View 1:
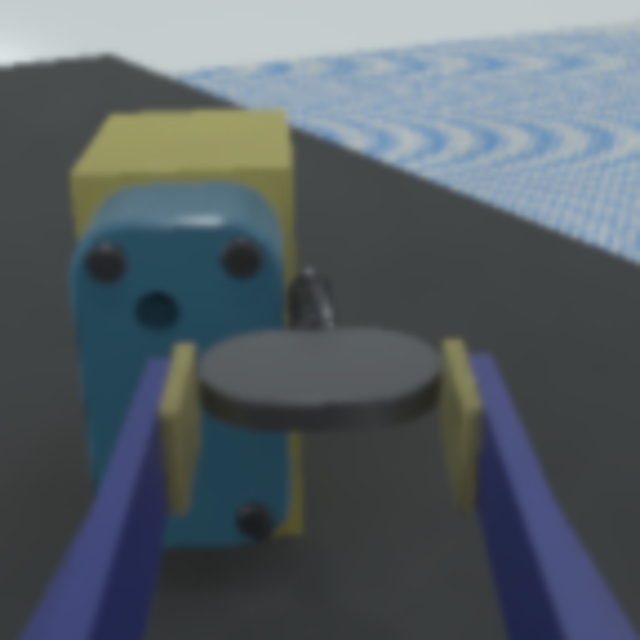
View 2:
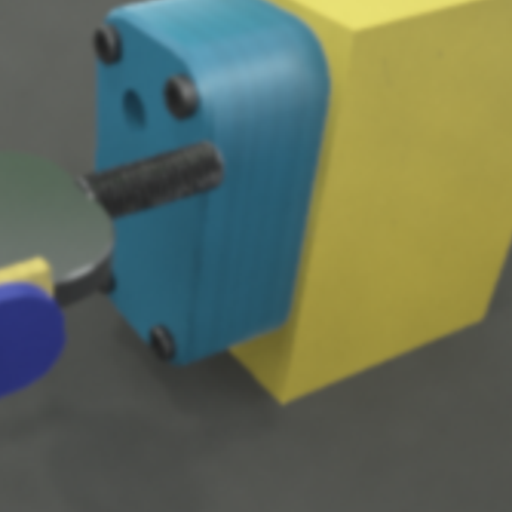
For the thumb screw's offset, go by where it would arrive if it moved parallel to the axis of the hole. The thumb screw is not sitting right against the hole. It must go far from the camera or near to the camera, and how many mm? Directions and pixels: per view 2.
Far from the camera, by 18.7 mm.
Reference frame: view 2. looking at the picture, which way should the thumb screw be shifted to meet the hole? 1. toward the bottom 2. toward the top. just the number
2
